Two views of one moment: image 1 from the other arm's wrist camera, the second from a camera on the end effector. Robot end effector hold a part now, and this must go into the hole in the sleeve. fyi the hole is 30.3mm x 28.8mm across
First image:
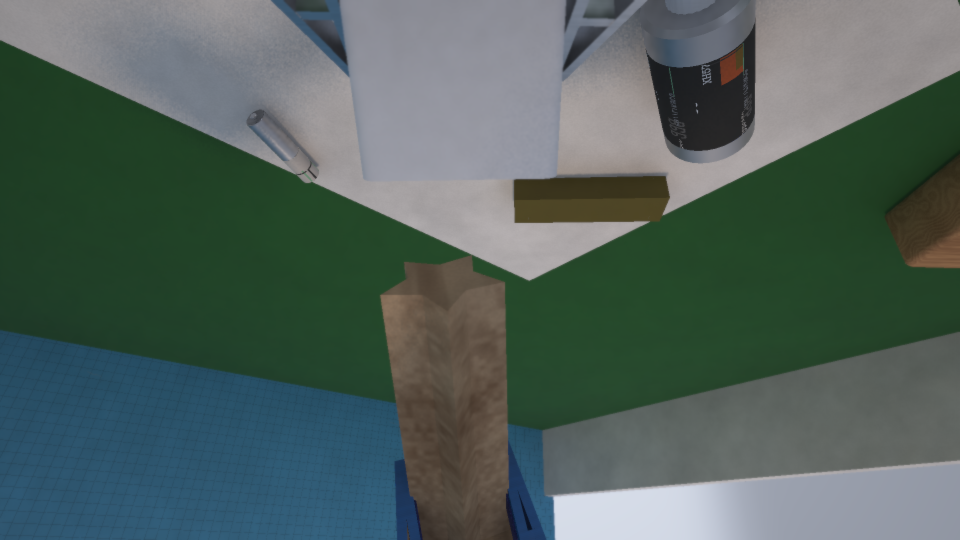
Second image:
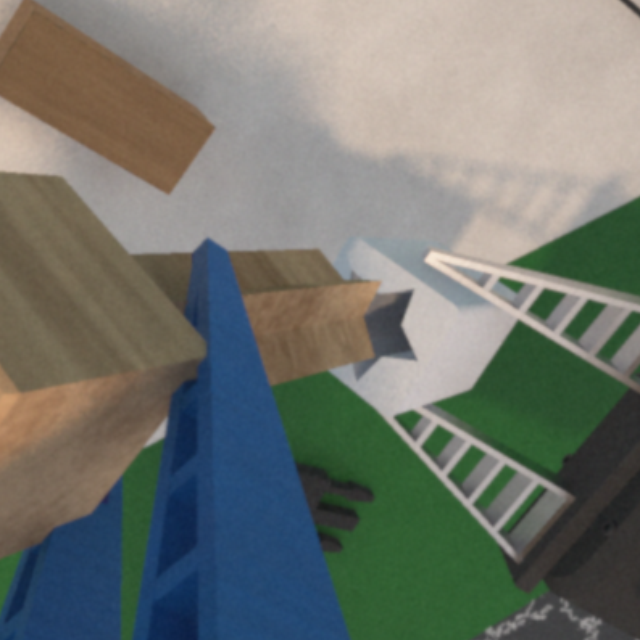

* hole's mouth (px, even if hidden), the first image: [463, 154]
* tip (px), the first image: [441, 279]
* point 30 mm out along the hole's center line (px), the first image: [468, 279]
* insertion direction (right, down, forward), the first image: [-0.02, -0.89, -0.46]
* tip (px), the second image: [331, 311]
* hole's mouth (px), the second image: [370, 325]
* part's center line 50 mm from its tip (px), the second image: [210, 330]
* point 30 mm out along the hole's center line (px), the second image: [316, 332]
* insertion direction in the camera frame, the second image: [0.56, 0.00, 0.83]
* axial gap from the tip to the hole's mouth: 29.8 mm
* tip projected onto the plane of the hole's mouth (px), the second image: [383, 306]
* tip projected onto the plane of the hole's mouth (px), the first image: [433, 155]
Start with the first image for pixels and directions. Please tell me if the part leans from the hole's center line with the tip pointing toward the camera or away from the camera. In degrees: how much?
away, 1°
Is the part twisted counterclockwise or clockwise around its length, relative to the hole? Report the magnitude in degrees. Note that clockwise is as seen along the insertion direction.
clockwise, 10°
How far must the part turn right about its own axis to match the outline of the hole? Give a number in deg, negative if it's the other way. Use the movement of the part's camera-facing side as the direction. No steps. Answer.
-10
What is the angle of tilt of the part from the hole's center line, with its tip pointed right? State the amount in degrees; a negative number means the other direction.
-1
